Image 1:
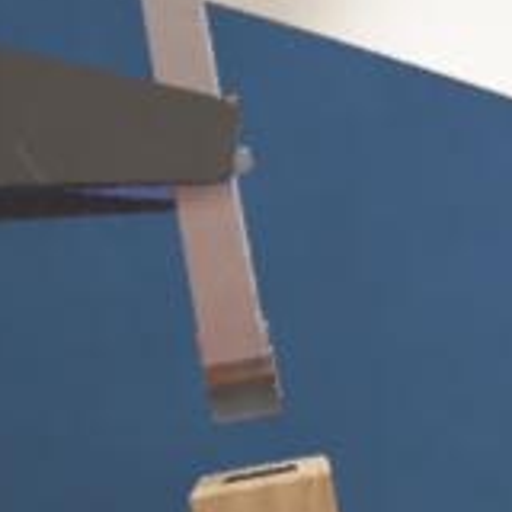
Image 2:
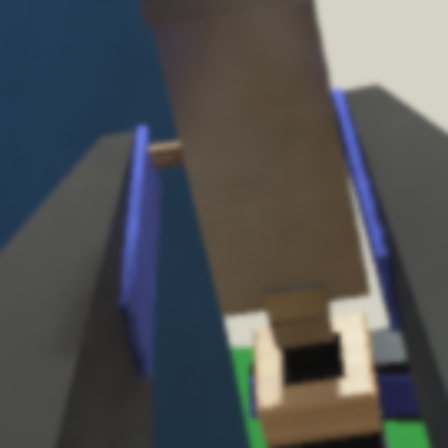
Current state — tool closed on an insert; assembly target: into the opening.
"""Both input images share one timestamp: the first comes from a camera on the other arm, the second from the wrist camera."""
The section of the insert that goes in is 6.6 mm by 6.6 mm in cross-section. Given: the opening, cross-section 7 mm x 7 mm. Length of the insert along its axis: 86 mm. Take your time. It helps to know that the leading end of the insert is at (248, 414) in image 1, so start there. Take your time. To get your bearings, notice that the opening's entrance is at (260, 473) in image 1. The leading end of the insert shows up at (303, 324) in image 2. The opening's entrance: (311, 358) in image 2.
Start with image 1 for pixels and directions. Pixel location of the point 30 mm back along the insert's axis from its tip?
(193, 110)
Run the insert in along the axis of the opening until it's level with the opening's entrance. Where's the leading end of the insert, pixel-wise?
(259, 473)
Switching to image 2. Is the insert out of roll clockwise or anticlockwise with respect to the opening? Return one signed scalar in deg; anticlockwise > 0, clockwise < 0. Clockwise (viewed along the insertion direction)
0
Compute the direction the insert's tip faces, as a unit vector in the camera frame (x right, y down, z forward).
[0.15, 0.83, 0.54]
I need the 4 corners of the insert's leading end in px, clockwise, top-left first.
(272, 308), (330, 299), (335, 341), (275, 350)
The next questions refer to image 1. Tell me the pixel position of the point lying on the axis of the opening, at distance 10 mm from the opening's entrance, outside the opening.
(241, 372)
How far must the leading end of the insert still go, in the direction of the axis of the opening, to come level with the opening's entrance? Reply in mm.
5.8 mm
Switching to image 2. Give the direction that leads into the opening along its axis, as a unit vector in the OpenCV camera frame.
[0.15, 0.83, 0.54]
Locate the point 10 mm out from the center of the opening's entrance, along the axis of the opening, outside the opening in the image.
(298, 297)
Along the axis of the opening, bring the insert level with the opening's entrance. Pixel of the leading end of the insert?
(310, 359)
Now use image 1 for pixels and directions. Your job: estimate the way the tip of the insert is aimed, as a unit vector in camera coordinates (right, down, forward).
[0.18, 0.98, 0.12]
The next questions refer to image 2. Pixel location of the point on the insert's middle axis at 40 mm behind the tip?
(237, 26)
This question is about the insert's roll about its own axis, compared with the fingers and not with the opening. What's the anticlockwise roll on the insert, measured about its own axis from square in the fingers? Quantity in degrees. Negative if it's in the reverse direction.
-3
